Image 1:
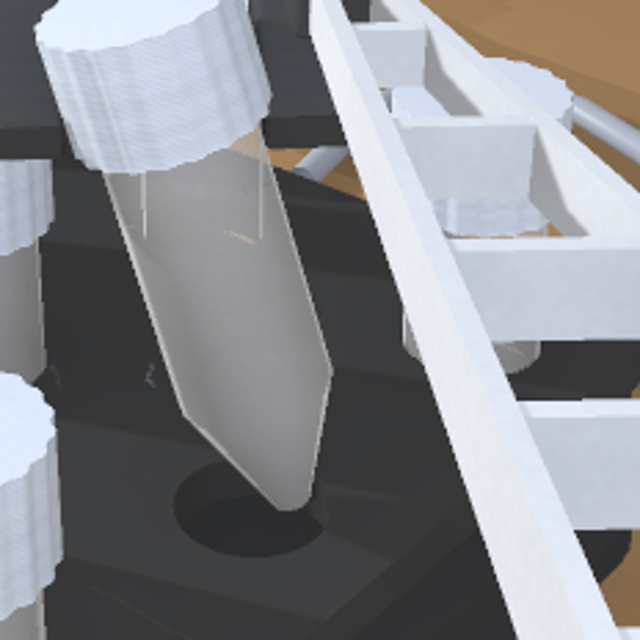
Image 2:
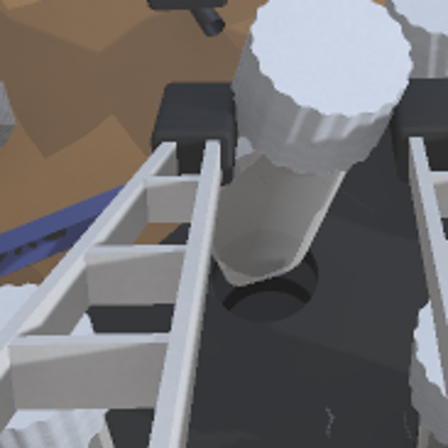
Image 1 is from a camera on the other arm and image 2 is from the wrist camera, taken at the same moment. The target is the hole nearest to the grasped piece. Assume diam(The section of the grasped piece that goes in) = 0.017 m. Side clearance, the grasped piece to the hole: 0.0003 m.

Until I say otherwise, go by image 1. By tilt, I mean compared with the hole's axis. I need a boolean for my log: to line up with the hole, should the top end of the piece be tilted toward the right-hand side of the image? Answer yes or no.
yes
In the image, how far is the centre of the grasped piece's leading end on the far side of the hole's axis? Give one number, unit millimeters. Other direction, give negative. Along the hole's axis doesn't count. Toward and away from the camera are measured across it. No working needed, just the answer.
+0.6
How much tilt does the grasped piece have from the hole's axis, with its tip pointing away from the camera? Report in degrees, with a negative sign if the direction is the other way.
-1
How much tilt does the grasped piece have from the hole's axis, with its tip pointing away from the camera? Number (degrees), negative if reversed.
-1
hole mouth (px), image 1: (251, 505)
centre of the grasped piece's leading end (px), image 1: (291, 498)
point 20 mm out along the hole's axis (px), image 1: (250, 354)
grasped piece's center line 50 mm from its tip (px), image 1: (167, 105)
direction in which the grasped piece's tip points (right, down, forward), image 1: [0.30, 0.90, 0.33]
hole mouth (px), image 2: (265, 275)
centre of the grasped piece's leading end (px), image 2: (237, 274)
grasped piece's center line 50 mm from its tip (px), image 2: (310, 100)
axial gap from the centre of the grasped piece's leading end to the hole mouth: 0.7 mm
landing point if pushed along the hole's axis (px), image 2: (237, 276)
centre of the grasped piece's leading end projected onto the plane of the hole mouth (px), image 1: (291, 503)
